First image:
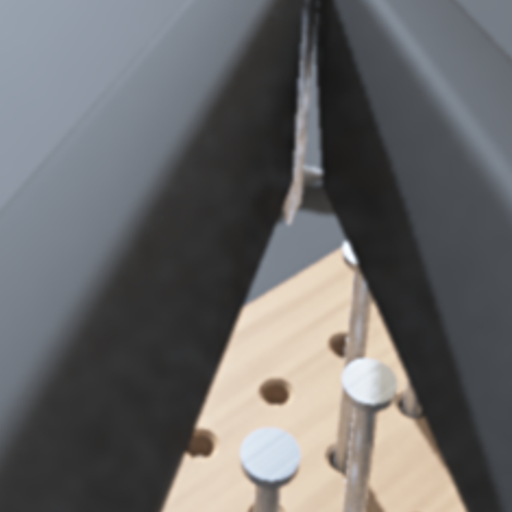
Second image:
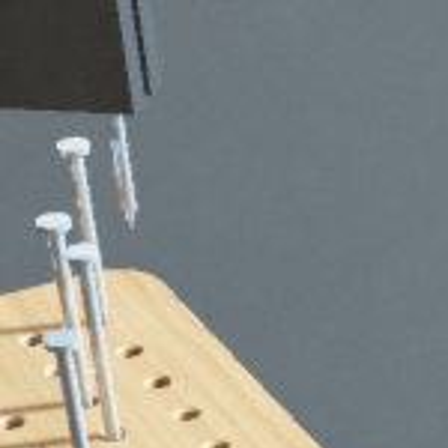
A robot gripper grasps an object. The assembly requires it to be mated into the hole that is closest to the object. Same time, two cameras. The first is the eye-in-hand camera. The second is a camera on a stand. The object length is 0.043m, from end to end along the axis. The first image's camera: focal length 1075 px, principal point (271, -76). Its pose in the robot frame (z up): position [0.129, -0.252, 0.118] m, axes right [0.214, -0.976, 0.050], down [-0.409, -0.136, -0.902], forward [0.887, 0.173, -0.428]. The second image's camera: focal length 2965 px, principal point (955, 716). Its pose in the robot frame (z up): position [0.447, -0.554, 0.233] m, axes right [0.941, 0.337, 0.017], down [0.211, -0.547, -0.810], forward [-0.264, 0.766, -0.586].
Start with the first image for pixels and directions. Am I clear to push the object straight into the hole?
Yes. It's lined up and straight, so slide it straight in.
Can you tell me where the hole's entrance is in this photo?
(276, 392)
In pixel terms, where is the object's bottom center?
(288, 223)
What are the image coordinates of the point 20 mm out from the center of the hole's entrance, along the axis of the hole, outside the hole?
(286, 255)
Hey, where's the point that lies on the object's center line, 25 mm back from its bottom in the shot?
(305, 11)
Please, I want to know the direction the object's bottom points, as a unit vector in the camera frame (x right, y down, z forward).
[-0.06, 0.91, 0.42]
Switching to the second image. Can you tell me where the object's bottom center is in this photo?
(131, 227)
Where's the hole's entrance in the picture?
(157, 382)
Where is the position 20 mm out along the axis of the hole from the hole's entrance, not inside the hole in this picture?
(137, 257)
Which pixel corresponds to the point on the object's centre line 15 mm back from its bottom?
(116, 128)
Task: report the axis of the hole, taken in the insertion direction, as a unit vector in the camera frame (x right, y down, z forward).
[-0.02, 0.81, 0.59]
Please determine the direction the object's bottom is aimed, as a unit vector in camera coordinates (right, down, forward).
[-0.03, 0.81, 0.59]
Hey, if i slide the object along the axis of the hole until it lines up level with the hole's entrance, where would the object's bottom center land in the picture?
(156, 381)
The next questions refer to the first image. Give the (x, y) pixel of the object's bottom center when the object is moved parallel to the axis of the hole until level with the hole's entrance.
(276, 394)
